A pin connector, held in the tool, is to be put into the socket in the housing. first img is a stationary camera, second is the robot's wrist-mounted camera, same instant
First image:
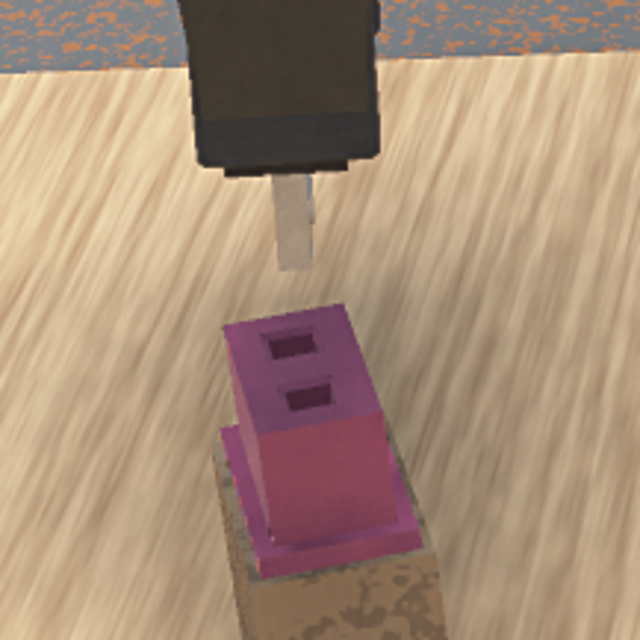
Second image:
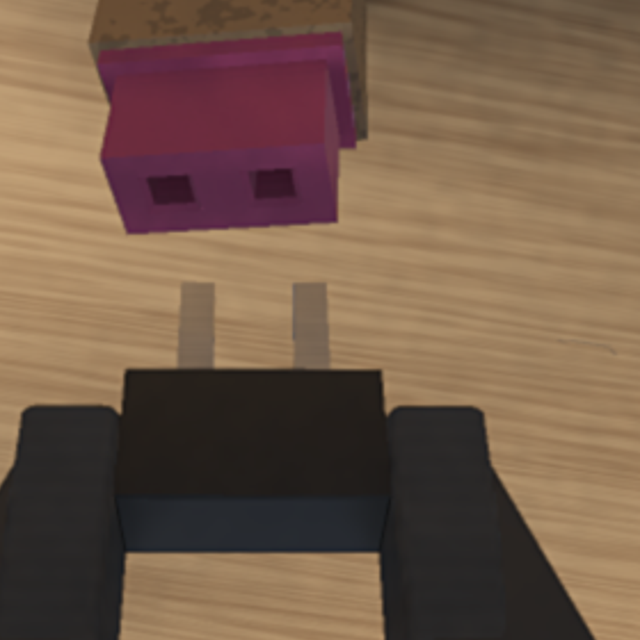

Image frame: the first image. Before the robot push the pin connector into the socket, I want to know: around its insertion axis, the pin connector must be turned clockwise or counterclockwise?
Counterclockwise
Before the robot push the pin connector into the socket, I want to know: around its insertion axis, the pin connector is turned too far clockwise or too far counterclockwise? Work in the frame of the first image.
Too far clockwise
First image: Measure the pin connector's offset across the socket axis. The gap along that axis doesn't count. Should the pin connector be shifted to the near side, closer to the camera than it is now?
Yes
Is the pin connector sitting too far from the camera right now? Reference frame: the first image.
Yes
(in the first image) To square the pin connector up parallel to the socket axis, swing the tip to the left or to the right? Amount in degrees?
right, 4°
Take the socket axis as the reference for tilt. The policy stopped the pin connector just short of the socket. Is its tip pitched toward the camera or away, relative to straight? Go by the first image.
Its tip is pitched toward the camera.
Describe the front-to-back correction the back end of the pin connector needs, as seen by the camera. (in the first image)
Leaning toward the camera
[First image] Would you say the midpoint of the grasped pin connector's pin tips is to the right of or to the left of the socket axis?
right
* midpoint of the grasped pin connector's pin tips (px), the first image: (296, 240)
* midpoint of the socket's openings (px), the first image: (300, 367)
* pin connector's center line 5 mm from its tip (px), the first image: (293, 197)
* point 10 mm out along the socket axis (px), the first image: (289, 286)
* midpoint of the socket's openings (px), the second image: (220, 191)
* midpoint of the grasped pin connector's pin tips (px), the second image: (254, 291)
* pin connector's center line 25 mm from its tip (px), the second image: (252, 515)
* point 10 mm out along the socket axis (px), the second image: (213, 259)
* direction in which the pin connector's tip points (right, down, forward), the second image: [0.00, -0.73, 0.68]
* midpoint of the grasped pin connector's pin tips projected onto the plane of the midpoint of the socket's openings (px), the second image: (261, 200)
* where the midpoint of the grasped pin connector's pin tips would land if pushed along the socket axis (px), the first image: (312, 345)
